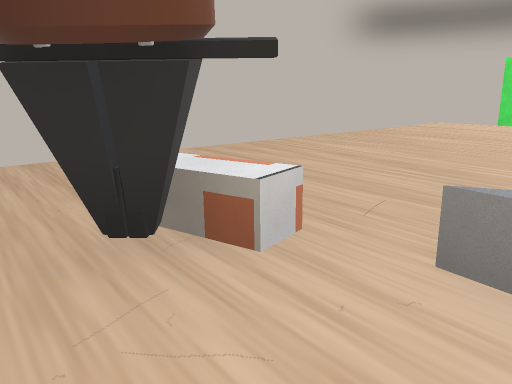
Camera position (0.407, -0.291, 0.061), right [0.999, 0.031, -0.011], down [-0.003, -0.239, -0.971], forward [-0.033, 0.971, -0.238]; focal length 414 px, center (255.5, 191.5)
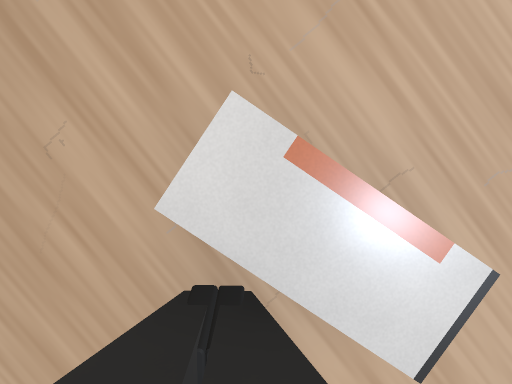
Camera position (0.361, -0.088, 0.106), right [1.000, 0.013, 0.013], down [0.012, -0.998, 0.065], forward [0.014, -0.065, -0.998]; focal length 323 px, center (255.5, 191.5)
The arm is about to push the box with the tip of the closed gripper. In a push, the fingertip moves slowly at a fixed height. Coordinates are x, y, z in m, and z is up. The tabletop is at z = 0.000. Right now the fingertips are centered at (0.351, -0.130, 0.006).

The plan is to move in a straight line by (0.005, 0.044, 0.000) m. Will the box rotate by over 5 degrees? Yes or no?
Yes
